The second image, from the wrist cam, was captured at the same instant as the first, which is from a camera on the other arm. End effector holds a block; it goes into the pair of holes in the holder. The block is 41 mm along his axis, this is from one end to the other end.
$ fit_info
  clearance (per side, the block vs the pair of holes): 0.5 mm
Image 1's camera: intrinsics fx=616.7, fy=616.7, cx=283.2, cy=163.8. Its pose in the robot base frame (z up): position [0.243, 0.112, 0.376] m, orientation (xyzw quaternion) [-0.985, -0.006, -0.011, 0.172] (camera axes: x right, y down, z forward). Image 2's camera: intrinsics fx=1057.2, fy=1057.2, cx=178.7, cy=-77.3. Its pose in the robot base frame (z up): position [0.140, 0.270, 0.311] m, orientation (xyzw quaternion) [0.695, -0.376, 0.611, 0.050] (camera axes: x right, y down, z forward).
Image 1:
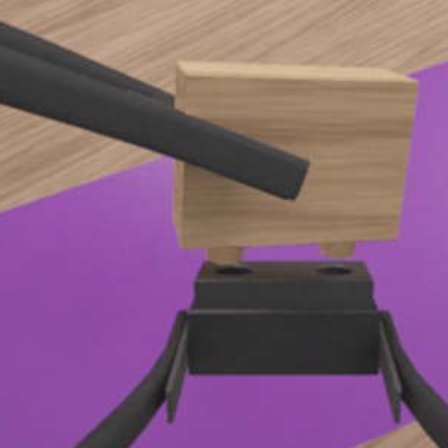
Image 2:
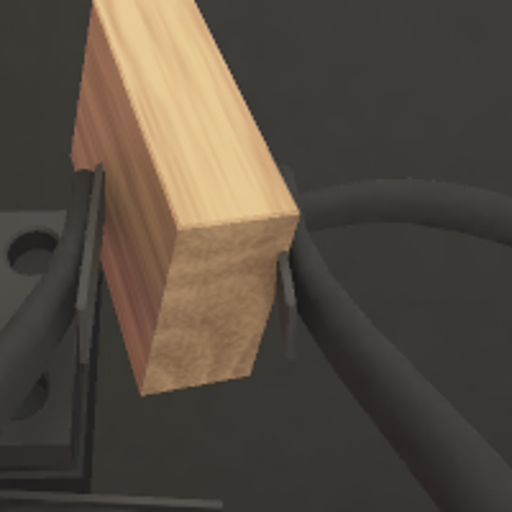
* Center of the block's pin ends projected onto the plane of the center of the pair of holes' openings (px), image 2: (148, 315)
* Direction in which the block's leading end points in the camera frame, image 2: [-0.16, 0.83, 0.53]

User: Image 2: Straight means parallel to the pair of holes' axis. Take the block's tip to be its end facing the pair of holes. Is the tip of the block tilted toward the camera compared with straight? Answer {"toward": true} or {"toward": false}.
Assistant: {"toward": true}

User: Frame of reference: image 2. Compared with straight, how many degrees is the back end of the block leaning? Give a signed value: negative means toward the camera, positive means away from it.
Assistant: +2.7°
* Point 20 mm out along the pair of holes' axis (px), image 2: (13, 241)
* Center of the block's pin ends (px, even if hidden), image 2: (146, 282)

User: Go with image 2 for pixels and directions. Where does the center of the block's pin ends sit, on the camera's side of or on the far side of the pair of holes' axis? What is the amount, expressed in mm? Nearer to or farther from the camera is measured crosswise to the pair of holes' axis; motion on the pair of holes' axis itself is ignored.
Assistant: 3.7 mm to the camera's side

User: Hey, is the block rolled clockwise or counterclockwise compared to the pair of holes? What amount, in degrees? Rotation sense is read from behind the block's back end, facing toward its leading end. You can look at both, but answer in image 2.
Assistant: 16.0° counterclockwise

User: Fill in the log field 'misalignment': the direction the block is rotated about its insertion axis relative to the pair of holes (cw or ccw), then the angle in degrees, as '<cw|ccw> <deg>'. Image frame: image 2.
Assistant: ccw 16.0
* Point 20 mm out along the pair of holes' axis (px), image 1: (283, 192)
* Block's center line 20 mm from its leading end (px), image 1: (288, 169)

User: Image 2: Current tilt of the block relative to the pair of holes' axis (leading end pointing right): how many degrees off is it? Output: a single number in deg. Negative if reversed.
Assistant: -10.5

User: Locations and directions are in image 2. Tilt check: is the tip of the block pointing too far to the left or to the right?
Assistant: left
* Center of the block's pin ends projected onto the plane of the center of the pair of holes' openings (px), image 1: (281, 295)
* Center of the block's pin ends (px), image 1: (281, 255)

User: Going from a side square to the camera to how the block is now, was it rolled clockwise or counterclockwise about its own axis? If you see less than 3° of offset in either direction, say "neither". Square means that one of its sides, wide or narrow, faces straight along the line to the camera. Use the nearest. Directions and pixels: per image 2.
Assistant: Counterclockwise
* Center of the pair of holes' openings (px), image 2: (26, 315)
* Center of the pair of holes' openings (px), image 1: (283, 269)

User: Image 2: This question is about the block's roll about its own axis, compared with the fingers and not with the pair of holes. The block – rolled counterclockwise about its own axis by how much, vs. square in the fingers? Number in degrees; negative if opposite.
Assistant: 16.4
